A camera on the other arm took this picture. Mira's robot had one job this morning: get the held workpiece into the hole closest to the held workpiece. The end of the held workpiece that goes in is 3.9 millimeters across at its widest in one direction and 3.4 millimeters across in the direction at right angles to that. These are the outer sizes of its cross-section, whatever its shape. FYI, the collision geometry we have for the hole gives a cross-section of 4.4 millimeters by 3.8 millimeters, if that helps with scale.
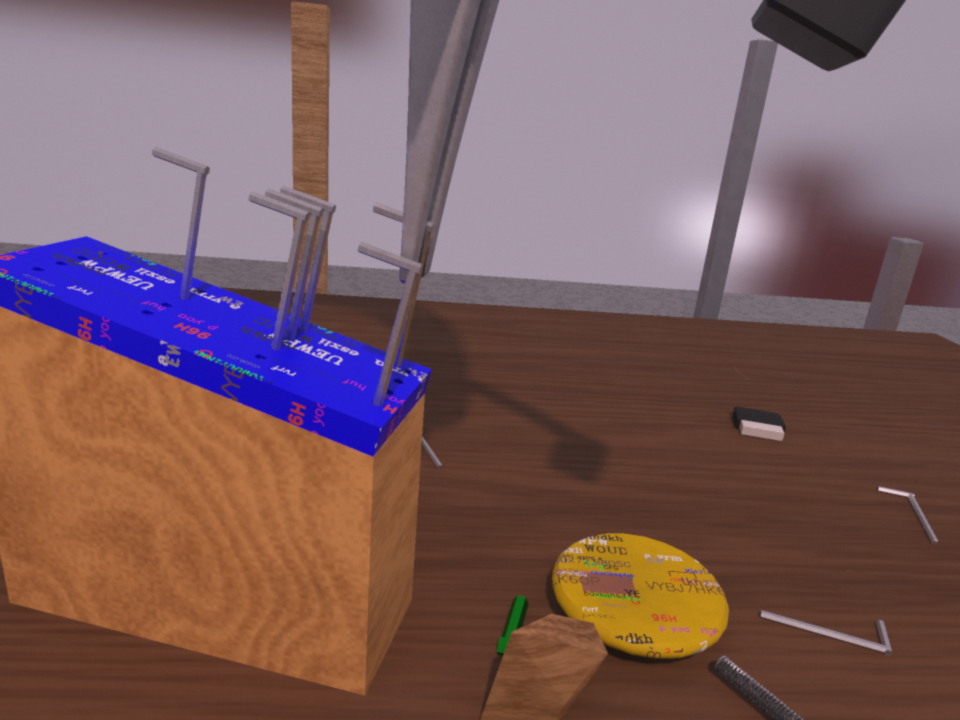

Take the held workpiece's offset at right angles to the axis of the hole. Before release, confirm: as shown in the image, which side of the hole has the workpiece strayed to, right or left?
Left
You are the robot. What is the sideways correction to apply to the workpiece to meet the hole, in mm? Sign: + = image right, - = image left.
+3 mm
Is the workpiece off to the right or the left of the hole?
It's off to the left.
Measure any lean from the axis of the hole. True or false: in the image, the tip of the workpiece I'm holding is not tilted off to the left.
True
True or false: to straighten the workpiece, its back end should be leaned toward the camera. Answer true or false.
false
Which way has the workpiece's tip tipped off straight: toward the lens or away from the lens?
Away from the lens, by 7°.
